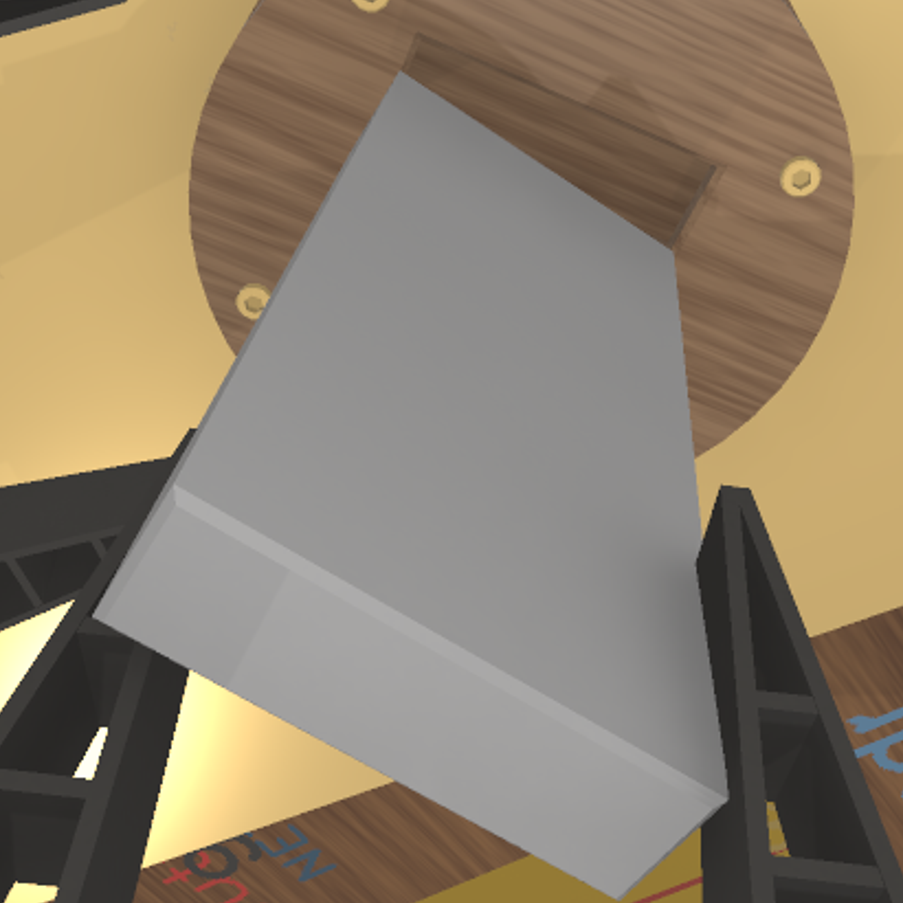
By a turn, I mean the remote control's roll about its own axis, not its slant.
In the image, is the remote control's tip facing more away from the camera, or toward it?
away

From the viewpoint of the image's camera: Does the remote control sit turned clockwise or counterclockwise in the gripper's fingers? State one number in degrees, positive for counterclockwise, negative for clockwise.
-27

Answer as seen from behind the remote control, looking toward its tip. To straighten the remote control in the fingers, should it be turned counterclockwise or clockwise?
counterclockwise
